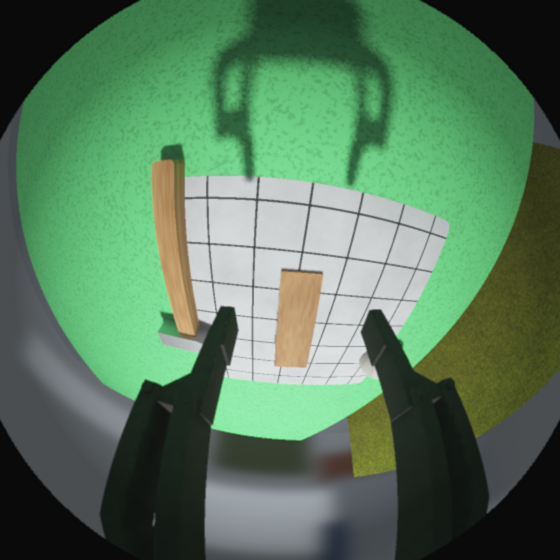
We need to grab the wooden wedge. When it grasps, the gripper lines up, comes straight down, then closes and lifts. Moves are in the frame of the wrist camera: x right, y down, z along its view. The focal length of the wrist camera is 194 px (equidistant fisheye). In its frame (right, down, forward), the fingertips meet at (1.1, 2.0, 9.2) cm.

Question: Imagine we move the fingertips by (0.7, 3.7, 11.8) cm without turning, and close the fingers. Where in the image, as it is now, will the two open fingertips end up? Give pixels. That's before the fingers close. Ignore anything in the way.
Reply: (267, 330) and (324, 331)

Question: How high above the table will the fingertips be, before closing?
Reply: 0.9 cm

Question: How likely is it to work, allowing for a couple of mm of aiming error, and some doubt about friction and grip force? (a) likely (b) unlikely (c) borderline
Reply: a
